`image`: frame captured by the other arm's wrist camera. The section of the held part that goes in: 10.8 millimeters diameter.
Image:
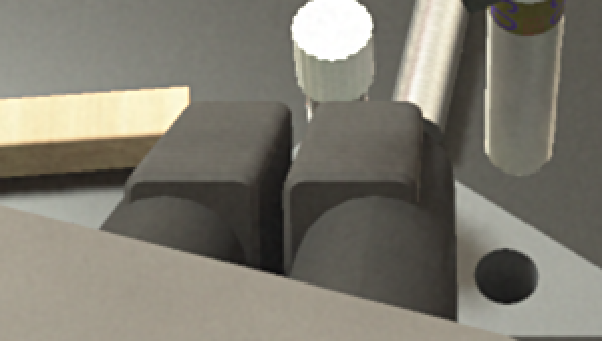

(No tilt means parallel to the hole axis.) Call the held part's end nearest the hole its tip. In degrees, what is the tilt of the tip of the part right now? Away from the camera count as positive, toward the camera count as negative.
+3°
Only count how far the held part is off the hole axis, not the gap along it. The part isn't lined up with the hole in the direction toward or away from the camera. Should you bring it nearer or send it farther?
Farther
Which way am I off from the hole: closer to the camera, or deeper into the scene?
Closer to the camera.
